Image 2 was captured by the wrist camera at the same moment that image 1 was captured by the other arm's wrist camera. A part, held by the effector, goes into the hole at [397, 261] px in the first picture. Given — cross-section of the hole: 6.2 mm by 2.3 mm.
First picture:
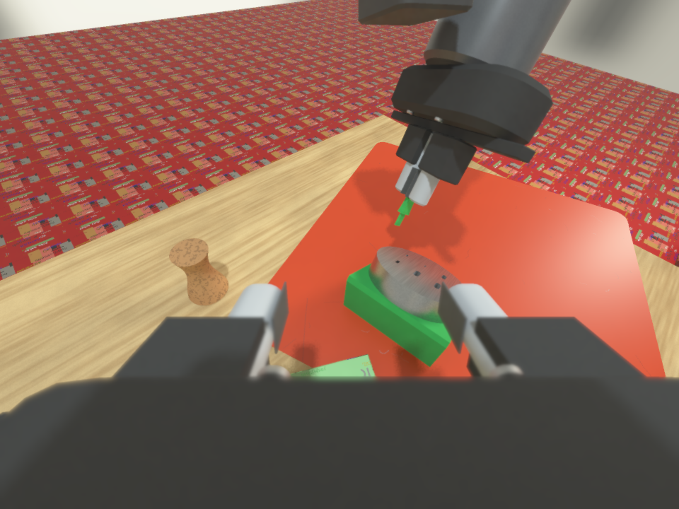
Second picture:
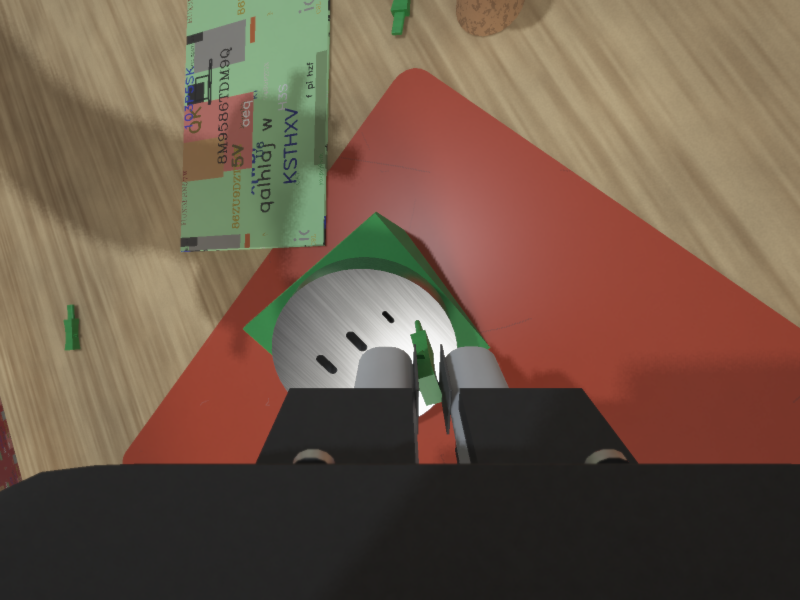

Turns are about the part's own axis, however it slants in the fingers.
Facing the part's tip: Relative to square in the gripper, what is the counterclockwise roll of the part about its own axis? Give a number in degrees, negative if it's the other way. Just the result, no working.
-19
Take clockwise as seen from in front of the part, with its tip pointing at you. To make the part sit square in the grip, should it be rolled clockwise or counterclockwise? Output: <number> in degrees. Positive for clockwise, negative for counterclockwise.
-19
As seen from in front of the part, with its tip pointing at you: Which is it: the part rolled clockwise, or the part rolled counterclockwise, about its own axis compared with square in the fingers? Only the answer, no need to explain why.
Clockwise
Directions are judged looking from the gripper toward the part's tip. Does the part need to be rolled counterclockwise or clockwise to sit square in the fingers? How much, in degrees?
19° clockwise
